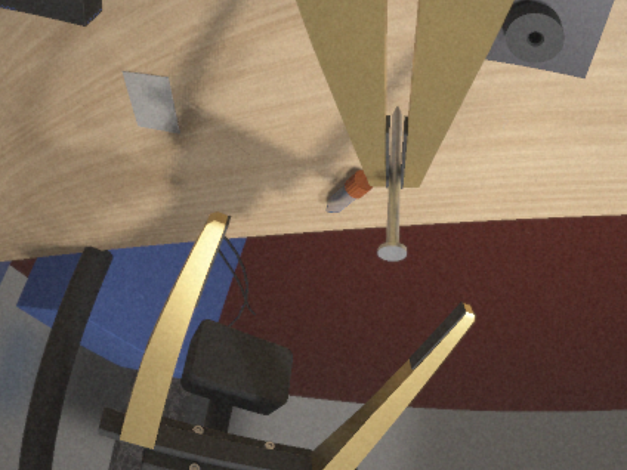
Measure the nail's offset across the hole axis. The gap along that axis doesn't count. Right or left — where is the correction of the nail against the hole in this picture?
Right

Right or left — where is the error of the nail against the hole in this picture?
Left

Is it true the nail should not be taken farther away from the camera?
Yes

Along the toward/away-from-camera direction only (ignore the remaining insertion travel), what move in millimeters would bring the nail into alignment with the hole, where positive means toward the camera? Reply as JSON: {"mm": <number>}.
{"mm": 24.4}

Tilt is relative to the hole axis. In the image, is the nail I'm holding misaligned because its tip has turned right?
No

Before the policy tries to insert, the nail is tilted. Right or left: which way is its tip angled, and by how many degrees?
Left, 7 degrees

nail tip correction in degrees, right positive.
7
